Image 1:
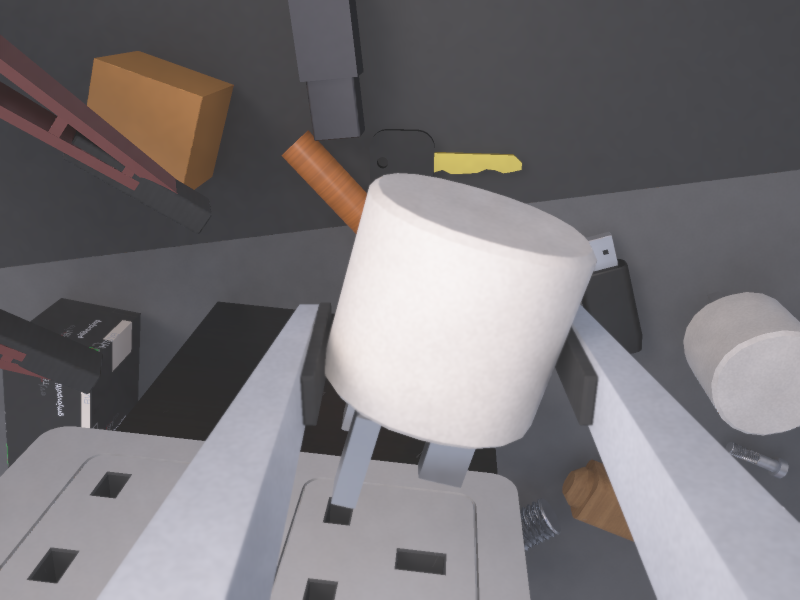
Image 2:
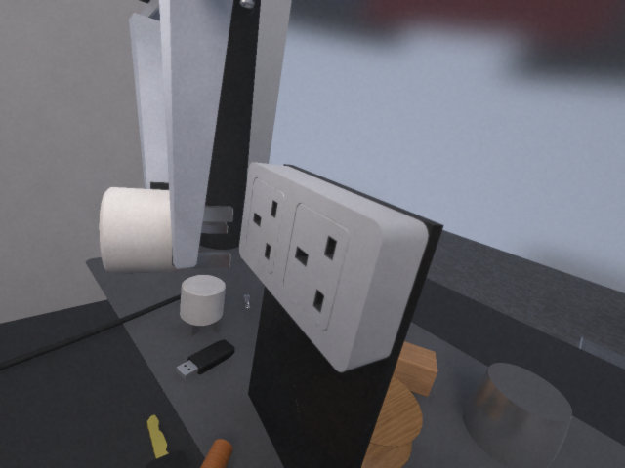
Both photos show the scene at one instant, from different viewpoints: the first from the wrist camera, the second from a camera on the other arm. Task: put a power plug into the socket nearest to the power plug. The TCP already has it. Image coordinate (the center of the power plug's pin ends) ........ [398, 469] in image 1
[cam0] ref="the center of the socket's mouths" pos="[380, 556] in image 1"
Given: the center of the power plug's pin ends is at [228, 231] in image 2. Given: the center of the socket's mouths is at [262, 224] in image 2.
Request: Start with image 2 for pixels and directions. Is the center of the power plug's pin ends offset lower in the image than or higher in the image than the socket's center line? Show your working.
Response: Tip at [228, 231], socket at [262, 224]
Gap along the axis ≈ 16.7 mm
Pushed straight in, it lands at [260, 231]
Its miss has a component of 6.9 px toward the bottom of the picture
Scale that way ≈ 1.95 px/mm
Offset = 6.9 / 1.95 = 3.5 mm
Answer: lower

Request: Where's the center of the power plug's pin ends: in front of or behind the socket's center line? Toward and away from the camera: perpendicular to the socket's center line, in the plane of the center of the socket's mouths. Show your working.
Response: Image 2: tip at [228, 231], socket at [262, 224]
Image 1: tip at [398, 469], socket at [380, 556]
Let g be the gap along the axis, d the offset away from image 2's camera, and s the offset downward in image 2
s ≈ 3.5 mm
In image 2 it looks 16.5 mm out along the axis: 0.91 g + 0.42 d - 0.01 s = 16.5
In image 1 it looks 1.9 mm across the axis (right is positive): 0.95 d - 0.31 s = 1.9
Solving: g = 16.7 mm, d = 3.1 mm
Answer: behind

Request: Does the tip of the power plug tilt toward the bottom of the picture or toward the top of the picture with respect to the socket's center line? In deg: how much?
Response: 2 degrees down

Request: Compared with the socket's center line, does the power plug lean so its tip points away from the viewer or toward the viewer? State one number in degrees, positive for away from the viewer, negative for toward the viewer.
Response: -11

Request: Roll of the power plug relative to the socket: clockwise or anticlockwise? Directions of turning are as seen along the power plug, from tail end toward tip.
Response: anticlockwise
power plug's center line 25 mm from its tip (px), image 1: [438, 350]
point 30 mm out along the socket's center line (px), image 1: [392, 419]
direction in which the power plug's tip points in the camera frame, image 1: [-0.27, 0.90, 0.35]
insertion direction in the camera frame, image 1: [-0.08, 0.92, 0.39]
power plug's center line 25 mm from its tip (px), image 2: [172, 230]
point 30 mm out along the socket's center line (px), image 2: [202, 224]
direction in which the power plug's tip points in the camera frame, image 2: [0.93, 0.00, 0.38]
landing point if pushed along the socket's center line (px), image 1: [392, 540]

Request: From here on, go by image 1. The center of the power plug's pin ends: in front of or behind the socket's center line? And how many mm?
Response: 4.4 mm behind

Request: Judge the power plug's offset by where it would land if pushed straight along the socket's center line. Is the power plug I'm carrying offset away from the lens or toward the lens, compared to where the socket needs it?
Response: It's offset away from the lens.
